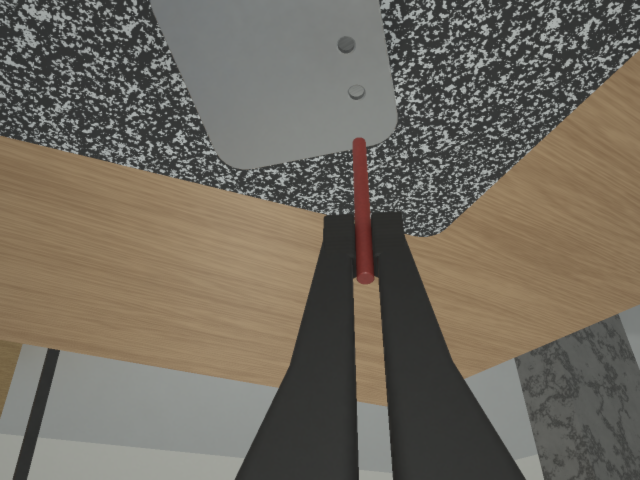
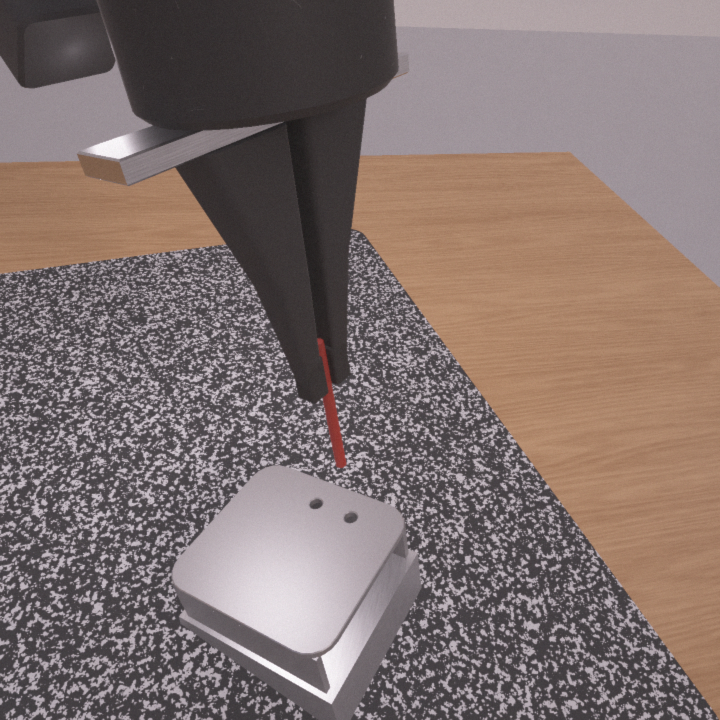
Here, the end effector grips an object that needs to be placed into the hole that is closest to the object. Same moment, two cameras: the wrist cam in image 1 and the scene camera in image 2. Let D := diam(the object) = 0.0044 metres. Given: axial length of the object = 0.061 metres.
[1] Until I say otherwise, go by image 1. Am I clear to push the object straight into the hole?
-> Yes. It's lined up and straight, so guide it straight in.
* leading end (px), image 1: [359, 142]
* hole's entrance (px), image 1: [356, 93]
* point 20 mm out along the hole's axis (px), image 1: [357, 120]
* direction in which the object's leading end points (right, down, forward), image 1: [0.03, -0.68, 0.73]
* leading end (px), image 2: [341, 464]
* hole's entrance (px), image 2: [350, 516]
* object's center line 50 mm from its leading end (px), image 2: [322, 366]
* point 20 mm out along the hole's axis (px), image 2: [344, 485]
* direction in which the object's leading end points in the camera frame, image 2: [0.12, 0.80, 0.58]
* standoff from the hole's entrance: 33 mm
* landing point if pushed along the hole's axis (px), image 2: [351, 517]
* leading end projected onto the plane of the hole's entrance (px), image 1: [356, 94]
